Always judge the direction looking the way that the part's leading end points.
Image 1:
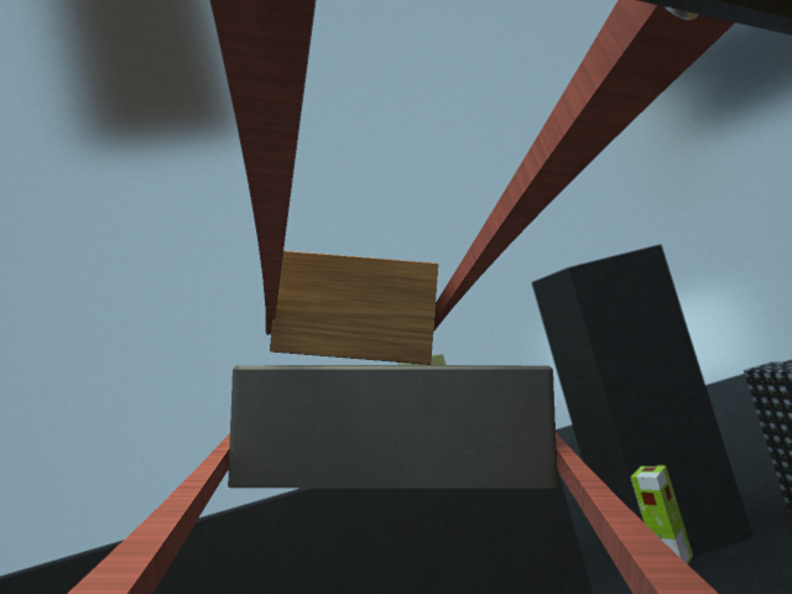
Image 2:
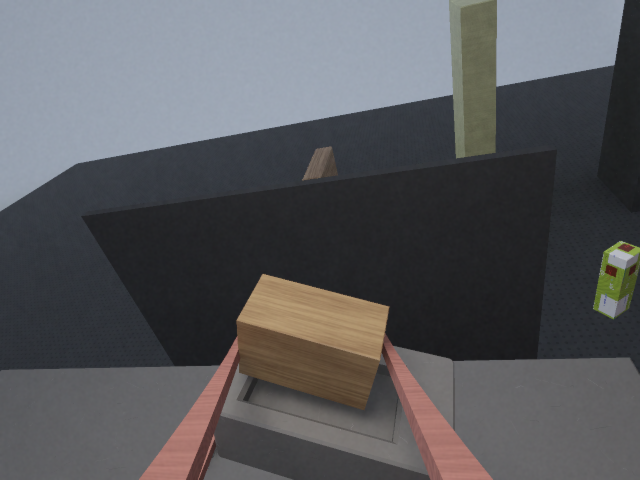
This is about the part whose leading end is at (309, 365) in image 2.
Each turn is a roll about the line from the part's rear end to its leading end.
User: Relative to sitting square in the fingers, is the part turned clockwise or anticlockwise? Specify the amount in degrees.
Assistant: 16° clockwise
